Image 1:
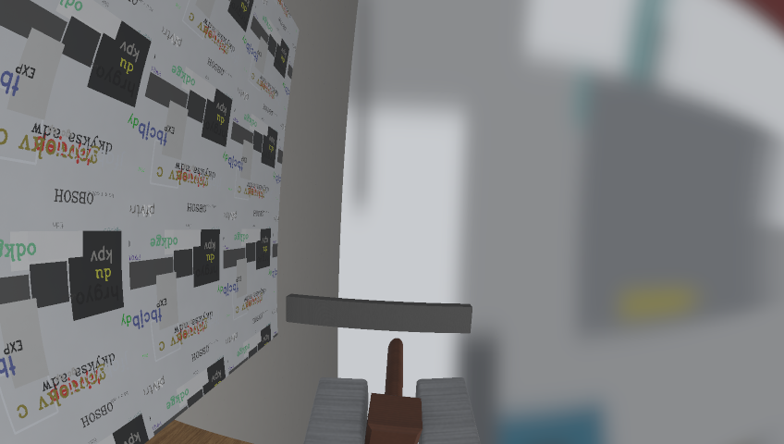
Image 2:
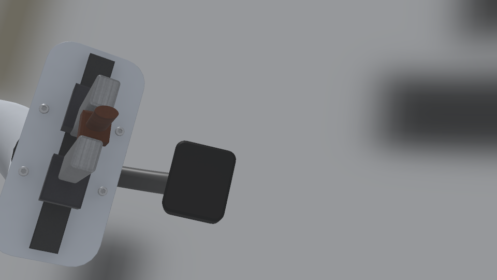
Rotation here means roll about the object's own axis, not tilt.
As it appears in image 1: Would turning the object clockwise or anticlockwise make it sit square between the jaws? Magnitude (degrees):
7.7° anticlockwise
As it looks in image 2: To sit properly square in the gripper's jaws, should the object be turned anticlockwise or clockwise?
clockwise
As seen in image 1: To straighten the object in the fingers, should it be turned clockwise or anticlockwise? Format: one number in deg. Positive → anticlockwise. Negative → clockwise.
7.7
